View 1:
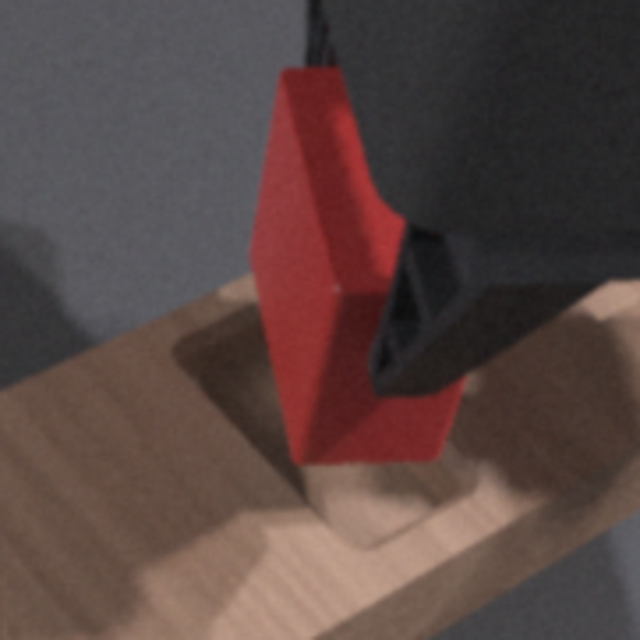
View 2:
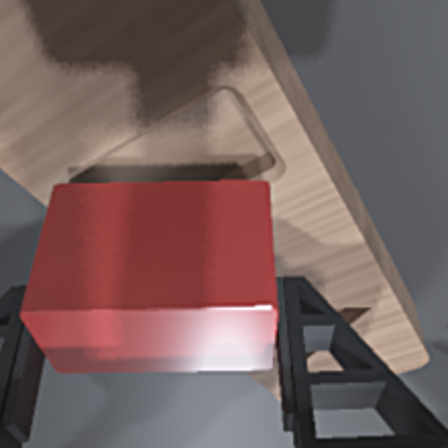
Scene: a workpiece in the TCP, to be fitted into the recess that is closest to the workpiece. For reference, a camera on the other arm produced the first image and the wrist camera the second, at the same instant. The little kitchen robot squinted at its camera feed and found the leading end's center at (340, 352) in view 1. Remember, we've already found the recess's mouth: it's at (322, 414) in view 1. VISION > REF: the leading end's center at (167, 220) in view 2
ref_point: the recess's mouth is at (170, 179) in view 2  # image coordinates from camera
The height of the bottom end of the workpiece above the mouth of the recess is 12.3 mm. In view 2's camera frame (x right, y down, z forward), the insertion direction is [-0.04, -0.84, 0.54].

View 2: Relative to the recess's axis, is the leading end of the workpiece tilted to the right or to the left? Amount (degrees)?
Right, 1°
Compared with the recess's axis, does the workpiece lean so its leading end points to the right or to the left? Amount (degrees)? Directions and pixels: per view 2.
Right, 1°
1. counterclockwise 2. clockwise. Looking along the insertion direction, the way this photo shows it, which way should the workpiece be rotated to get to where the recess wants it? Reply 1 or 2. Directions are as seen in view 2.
1
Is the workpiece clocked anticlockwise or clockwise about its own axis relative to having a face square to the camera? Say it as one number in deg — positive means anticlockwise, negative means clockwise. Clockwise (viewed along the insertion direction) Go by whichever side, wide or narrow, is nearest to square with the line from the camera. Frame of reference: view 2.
+11
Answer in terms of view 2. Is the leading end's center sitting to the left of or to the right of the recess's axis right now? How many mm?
Left, 0.2 mm
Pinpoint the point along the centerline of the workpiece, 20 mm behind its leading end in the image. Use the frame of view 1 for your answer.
(369, 234)
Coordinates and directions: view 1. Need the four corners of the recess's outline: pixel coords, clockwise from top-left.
(179, 350), (288, 297), (470, 480), (360, 543)
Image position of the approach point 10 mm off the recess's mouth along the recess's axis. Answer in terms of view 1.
(336, 364)
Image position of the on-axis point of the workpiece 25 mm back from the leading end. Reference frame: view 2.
(159, 322)
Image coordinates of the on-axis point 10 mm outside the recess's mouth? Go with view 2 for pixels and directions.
(168, 212)
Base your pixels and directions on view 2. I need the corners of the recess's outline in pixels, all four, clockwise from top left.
(63, 187), (228, 92), (279, 171), (127, 245)
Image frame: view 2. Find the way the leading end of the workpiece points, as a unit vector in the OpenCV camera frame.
[-0.02, -0.85, 0.53]
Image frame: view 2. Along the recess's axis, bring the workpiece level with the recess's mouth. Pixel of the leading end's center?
(170, 179)
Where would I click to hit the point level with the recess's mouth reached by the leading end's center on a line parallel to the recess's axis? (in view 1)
(323, 413)
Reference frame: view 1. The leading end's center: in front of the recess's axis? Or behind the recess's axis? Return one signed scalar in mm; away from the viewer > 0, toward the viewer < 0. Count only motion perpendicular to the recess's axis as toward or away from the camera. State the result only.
+0.2
